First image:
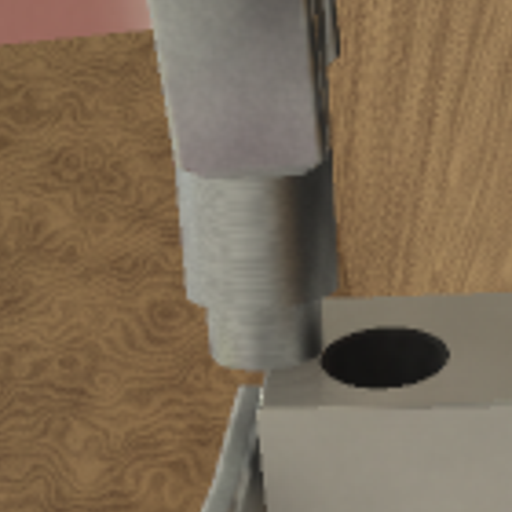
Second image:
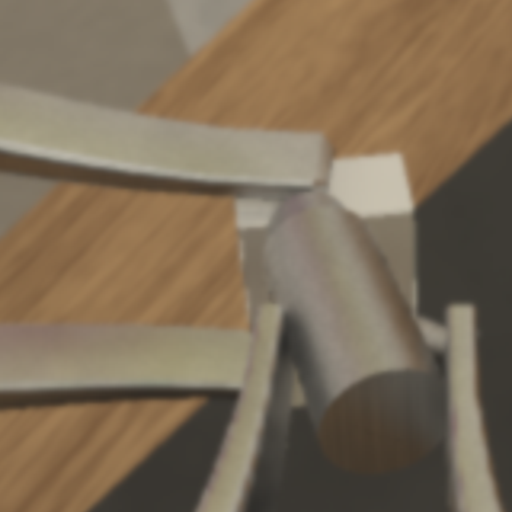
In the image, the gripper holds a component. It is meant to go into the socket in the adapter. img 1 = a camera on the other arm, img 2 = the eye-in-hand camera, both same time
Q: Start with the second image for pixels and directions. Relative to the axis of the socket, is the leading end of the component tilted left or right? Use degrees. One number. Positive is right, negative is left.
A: -10
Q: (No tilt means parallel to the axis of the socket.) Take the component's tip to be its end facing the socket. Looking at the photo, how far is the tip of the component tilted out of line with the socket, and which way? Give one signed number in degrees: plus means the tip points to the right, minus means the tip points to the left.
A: -10°
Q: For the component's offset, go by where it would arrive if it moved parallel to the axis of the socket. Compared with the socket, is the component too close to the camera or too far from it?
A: Too close
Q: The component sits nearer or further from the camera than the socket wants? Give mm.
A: Nearer, 13.0 mm.
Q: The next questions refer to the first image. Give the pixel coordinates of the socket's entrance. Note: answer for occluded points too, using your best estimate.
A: [384, 356]
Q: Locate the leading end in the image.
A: [267, 352]
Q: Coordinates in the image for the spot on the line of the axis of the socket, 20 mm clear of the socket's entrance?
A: [374, 190]
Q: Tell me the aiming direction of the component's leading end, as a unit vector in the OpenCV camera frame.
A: [0.05, 0.97, 0.26]
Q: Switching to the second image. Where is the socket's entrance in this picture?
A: [315, 288]
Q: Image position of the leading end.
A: [307, 225]
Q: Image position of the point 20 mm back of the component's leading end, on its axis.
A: [340, 307]
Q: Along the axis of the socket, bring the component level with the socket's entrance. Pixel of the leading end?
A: [306, 221]
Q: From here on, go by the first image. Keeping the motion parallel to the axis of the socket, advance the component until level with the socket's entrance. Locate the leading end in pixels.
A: [268, 362]
